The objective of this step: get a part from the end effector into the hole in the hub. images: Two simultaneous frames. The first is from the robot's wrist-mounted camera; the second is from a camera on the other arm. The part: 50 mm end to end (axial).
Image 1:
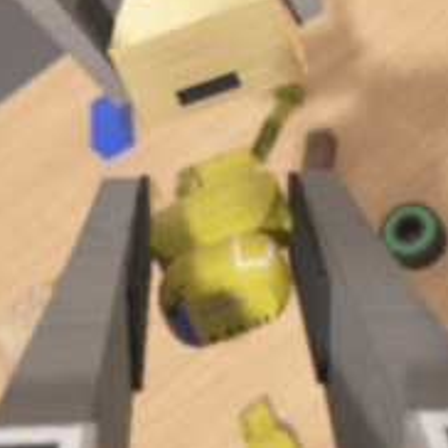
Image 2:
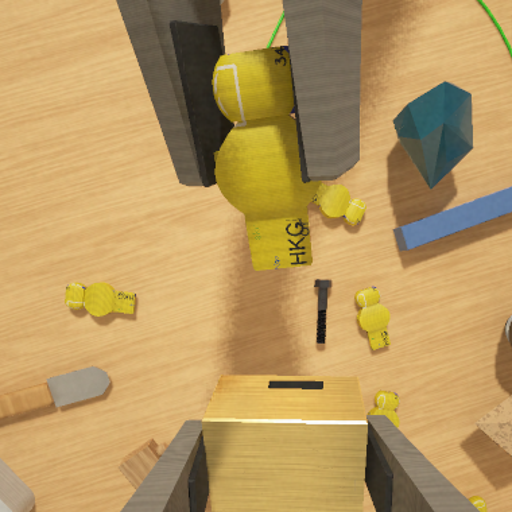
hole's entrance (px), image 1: (208, 89)
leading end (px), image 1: (214, 164)
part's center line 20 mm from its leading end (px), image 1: (218, 212)
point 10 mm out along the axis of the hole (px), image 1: (207, 108)
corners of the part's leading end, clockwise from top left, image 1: (177, 170), (245, 143), (251, 159), (184, 185)
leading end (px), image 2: (283, 265)
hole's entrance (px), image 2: (295, 384)
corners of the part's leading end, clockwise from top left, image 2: (256, 265), (311, 260), (311, 265), (255, 270)
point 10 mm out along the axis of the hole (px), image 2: (295, 355)
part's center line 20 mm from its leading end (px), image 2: (273, 190)
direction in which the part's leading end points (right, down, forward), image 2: [0.13, 0.88, 0.47]
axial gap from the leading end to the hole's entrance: 38 mm
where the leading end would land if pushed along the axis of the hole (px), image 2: (286, 387)
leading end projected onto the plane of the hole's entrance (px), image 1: (215, 79)

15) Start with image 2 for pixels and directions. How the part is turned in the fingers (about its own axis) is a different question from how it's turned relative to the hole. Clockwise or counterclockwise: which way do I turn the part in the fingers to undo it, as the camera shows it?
clockwise

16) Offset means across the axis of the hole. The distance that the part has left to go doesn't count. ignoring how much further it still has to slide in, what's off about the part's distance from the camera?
it's too close

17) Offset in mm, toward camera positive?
2 mm

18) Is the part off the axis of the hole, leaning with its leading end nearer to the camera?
no

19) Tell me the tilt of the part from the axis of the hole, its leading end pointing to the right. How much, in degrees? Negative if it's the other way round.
5.7

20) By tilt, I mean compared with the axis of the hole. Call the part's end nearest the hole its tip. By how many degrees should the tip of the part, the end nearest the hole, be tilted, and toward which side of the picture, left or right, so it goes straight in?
5.7° to the left

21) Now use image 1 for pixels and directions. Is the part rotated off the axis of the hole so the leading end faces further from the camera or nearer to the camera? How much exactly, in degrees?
8.4° further
